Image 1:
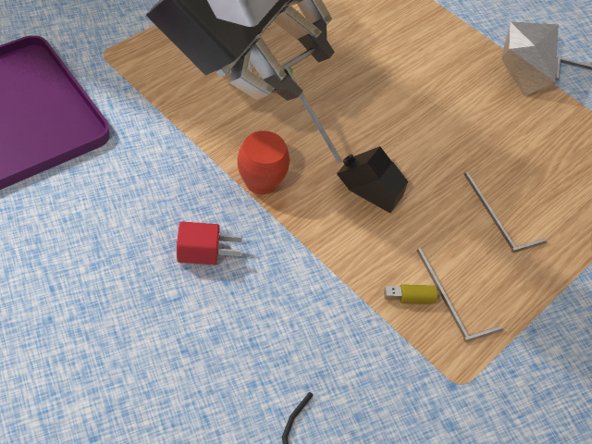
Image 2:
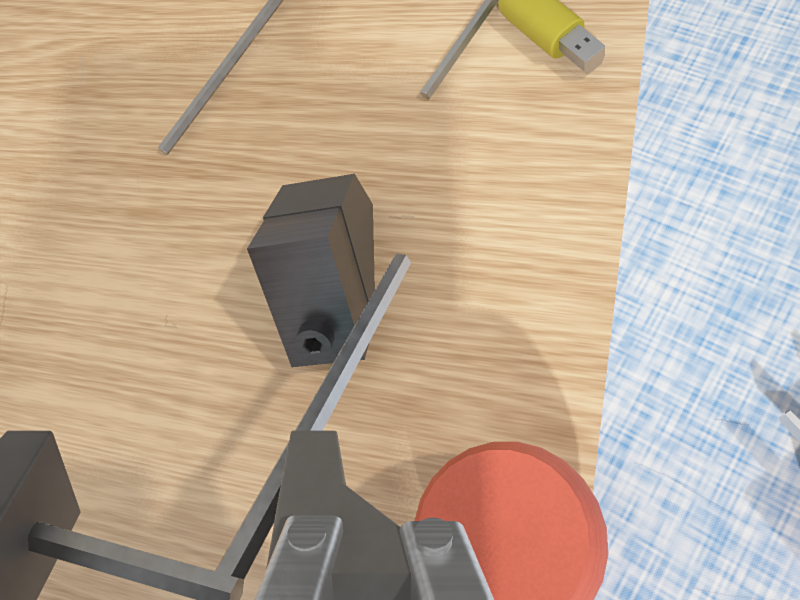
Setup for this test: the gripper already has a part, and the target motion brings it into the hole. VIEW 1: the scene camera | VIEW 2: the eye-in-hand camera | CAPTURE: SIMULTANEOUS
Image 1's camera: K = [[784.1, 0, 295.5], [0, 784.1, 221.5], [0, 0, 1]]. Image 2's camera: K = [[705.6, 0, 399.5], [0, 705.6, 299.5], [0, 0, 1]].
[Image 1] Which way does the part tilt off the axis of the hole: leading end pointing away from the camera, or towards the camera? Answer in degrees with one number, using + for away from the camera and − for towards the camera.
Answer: -7
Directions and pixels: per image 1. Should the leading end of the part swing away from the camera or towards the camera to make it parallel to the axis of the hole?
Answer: away
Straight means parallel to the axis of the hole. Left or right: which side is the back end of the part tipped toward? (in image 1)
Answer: Right
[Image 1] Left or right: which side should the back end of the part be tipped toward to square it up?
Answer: Left
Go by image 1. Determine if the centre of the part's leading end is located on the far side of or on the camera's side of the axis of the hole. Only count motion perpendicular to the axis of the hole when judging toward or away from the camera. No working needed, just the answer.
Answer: camera's side
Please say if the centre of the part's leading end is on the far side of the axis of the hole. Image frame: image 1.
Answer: no
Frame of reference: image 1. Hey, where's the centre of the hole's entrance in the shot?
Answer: [347, 158]
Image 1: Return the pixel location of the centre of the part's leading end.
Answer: [340, 162]
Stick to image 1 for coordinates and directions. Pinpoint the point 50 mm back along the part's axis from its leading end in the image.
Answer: [307, 105]
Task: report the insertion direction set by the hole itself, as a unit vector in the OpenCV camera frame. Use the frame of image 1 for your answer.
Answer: [0.61, 0.74, 0.28]
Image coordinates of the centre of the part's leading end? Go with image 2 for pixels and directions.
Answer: [401, 260]
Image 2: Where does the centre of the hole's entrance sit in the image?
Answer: [312, 345]
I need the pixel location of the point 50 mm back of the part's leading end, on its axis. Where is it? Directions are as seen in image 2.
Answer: [316, 417]
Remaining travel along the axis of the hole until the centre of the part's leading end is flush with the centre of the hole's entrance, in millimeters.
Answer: 12.5 mm
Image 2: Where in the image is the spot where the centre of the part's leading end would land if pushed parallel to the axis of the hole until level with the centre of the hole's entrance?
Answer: [407, 234]
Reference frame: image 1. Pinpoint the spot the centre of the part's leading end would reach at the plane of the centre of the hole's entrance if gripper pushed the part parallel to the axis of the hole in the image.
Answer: [350, 174]
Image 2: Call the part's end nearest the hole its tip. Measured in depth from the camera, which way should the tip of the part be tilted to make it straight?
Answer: Away from the camera
